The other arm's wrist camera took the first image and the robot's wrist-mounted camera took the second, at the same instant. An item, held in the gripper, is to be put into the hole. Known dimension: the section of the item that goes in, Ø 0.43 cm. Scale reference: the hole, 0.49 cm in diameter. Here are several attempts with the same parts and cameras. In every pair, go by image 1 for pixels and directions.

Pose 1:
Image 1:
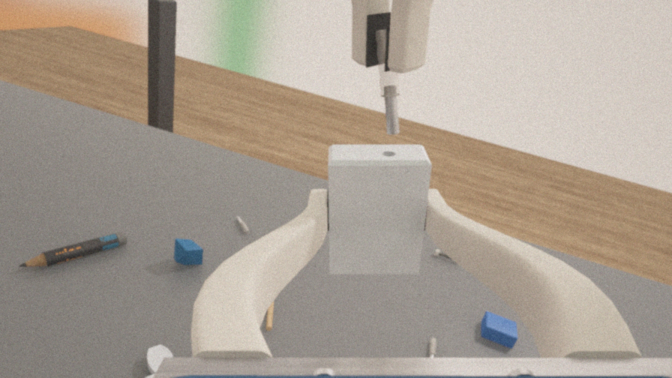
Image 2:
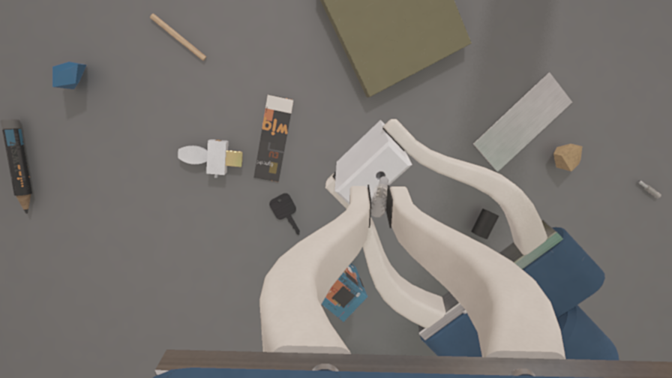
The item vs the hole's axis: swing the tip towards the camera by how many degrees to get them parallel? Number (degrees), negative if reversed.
-6

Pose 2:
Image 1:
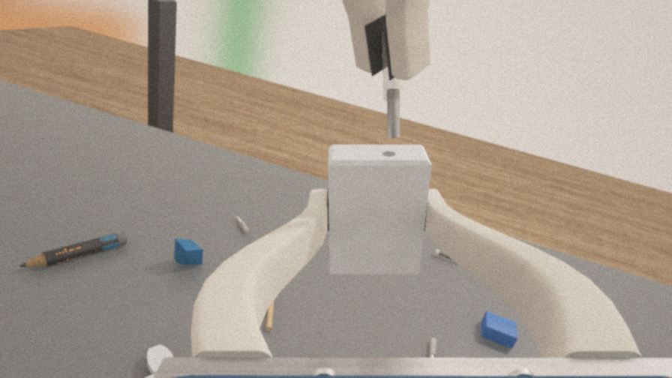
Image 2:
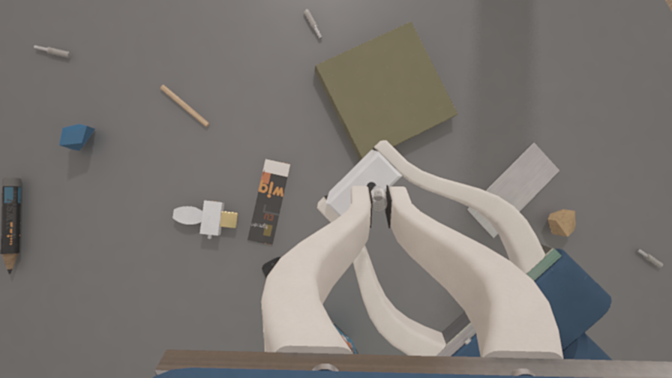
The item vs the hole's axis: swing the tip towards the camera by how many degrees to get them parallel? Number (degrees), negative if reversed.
0

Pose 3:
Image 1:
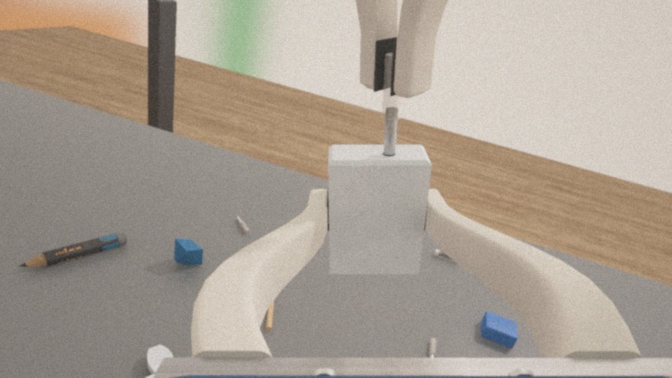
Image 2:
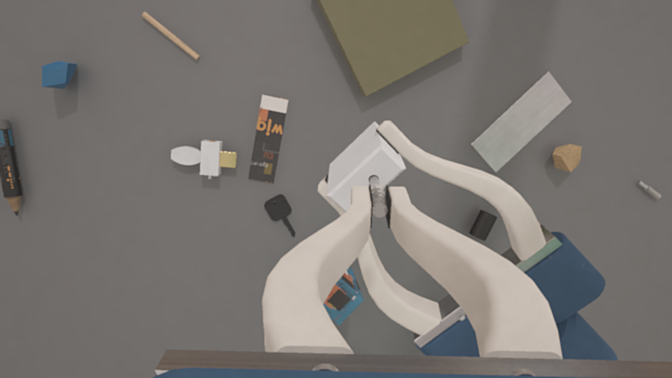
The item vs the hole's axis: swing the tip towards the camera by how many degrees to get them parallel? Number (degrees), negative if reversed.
0
